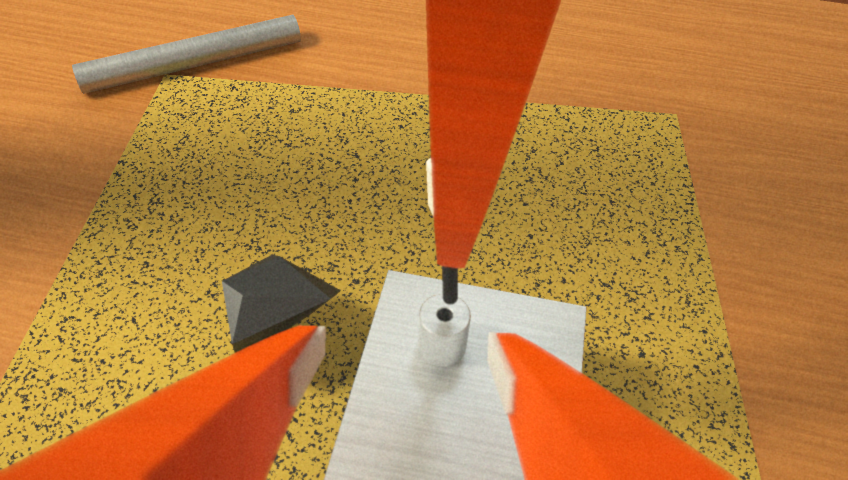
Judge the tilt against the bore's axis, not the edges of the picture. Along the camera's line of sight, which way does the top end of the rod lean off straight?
Toward the camera

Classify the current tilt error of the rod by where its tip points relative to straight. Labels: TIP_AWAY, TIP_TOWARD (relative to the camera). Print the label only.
TIP_AWAY

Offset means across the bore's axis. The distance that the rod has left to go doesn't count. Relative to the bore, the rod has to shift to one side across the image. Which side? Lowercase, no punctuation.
left

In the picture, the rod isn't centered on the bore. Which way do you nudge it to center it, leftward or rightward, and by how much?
Leftward, 1.1 mm

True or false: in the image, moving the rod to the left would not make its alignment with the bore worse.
True

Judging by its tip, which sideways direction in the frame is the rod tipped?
Right

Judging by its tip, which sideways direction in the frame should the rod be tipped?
Left

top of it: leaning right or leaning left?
left
